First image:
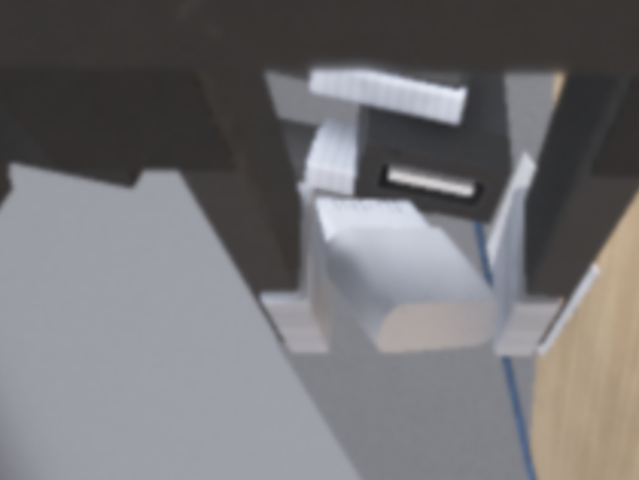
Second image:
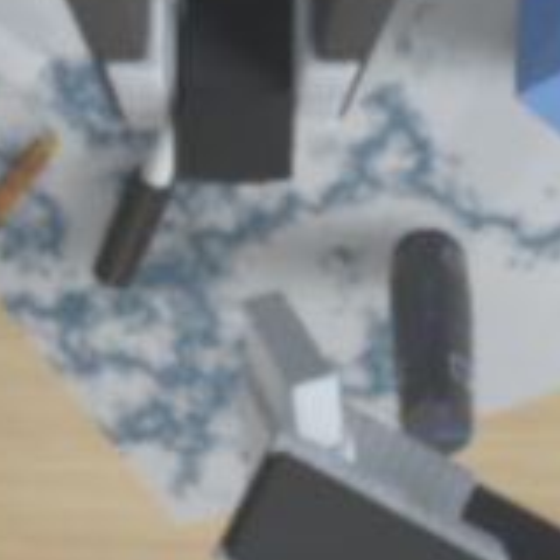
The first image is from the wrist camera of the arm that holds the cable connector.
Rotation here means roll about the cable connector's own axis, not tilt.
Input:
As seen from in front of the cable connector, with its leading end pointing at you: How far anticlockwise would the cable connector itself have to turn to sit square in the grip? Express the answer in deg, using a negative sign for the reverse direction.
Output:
-21
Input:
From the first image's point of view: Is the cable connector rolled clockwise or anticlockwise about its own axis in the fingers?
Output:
Clockwise
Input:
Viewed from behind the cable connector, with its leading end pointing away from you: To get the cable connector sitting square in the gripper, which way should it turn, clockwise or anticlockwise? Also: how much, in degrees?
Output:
21° anticlockwise
